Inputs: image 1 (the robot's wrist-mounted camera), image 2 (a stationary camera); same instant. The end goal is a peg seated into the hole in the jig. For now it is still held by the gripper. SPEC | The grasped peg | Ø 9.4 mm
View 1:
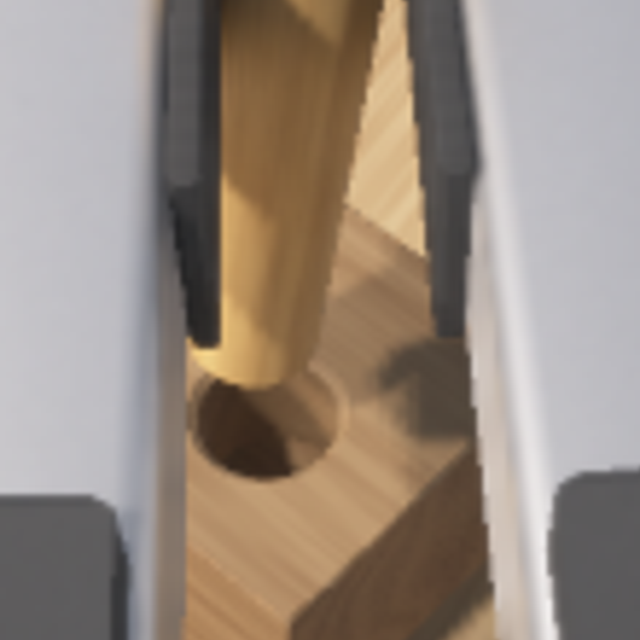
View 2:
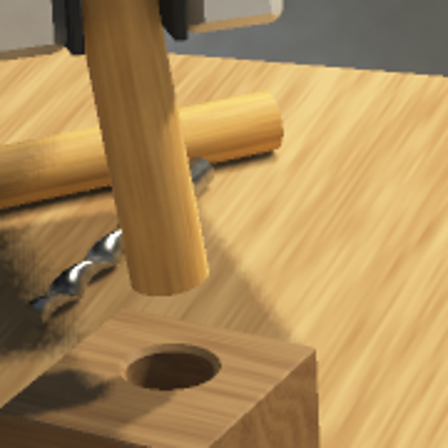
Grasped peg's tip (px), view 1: [252, 330]
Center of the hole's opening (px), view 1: [267, 413]
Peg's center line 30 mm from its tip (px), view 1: [291, 60]
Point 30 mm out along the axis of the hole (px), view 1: [245, 182]
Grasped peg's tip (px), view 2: [169, 277]
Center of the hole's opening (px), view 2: [169, 366]
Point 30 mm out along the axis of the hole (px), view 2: [157, 135]
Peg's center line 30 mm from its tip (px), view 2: [125, 48]
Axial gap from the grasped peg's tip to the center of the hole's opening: 11.8 mm
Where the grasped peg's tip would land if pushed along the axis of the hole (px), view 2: [174, 366]
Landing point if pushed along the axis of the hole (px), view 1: [260, 411]
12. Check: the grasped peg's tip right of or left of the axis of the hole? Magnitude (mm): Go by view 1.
Left, 0.5 mm
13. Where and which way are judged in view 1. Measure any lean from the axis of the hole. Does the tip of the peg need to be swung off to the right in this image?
Yes.
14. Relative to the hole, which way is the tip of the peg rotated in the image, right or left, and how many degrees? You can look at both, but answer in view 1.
Left, 7 degrees
